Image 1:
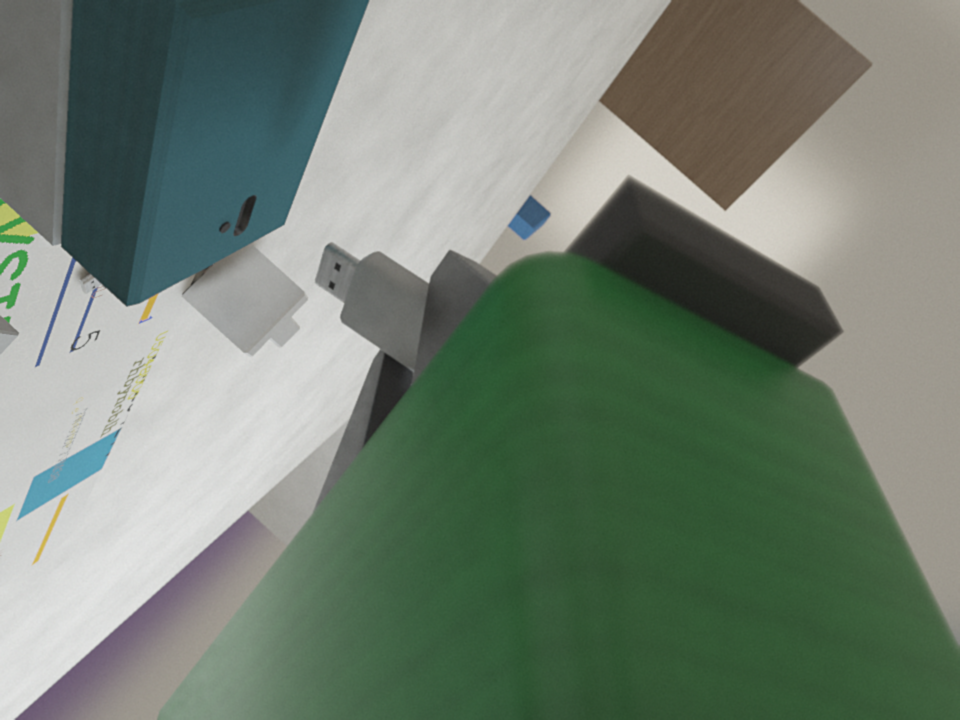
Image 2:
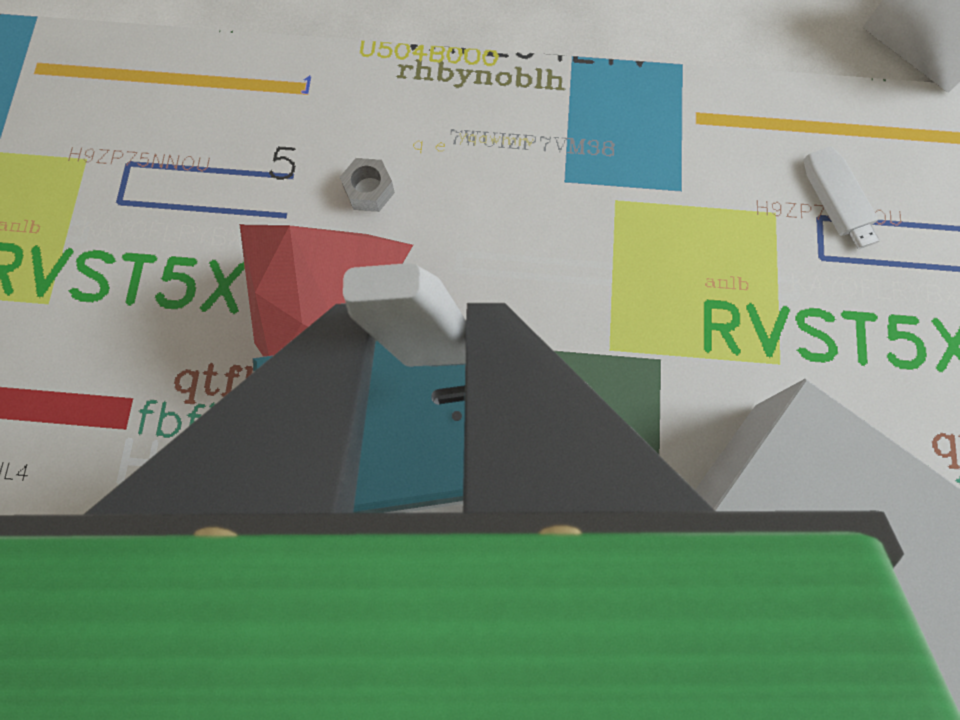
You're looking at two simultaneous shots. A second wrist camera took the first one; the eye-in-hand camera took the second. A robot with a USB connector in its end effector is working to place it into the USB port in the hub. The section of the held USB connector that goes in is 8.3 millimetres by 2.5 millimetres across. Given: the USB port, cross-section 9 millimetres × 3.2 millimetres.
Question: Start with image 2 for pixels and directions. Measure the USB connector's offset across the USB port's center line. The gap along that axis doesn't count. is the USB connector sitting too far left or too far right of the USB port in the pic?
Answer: too far left

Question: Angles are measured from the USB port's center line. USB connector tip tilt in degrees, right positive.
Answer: 11

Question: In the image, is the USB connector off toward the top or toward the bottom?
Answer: Top

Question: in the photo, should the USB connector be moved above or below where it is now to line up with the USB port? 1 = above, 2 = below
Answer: 2

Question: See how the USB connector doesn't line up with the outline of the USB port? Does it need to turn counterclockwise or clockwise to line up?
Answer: counterclockwise

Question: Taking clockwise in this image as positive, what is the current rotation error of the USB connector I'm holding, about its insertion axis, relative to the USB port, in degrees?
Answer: +8°

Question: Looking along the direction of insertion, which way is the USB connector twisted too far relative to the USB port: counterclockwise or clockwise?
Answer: clockwise
